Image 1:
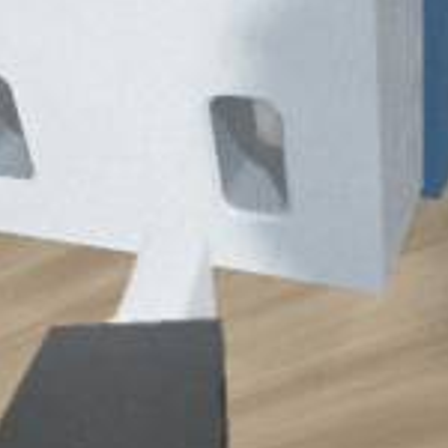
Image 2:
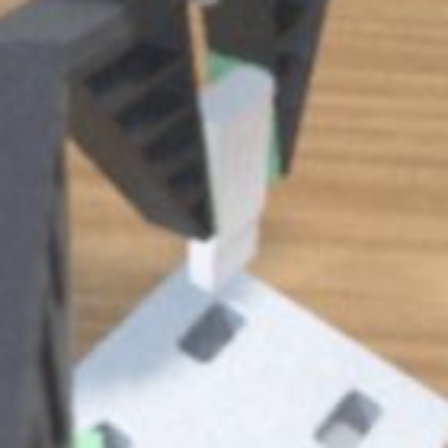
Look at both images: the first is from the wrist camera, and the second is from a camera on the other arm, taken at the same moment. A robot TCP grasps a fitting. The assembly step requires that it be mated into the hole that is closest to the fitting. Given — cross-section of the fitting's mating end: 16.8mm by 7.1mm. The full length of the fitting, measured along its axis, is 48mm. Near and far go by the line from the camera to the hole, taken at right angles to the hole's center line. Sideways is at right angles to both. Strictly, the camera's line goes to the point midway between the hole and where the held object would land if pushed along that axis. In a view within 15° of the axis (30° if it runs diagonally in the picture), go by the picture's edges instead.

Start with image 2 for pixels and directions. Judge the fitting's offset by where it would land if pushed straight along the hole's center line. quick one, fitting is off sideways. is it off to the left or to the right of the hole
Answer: to the left
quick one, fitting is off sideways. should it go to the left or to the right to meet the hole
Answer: to the right
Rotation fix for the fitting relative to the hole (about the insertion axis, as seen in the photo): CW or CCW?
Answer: CCW
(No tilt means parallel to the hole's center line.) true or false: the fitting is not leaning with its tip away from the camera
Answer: true
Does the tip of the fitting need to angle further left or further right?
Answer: Further left
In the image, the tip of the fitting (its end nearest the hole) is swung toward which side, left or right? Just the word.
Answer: right
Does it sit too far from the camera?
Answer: No.
